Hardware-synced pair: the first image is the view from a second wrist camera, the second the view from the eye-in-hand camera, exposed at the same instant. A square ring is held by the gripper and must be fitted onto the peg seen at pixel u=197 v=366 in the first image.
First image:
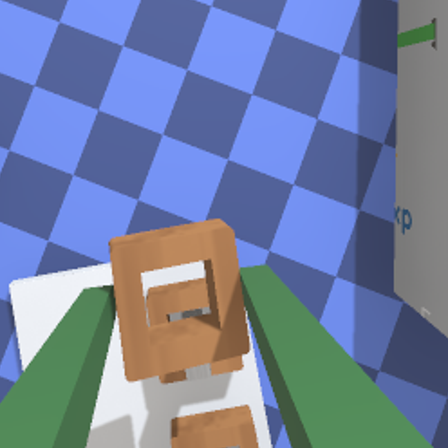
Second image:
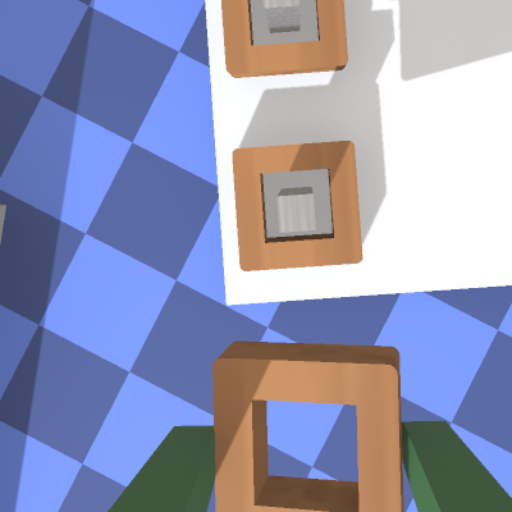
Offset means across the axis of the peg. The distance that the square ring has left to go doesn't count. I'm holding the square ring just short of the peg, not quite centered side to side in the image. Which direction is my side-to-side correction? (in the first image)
Rightward.
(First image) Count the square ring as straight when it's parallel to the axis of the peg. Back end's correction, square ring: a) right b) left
b
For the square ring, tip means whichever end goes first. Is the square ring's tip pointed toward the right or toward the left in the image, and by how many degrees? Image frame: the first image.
Toward the left, 10°
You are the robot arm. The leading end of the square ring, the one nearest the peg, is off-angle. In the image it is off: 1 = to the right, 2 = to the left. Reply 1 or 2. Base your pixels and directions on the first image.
2
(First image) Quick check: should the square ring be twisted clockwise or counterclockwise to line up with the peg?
counterclockwise
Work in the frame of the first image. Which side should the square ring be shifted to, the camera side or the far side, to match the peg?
The far side, 33.3 mm.
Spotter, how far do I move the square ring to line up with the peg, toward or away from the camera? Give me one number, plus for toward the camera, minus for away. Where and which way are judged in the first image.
-33.3 mm
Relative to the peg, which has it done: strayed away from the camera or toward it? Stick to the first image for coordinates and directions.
toward
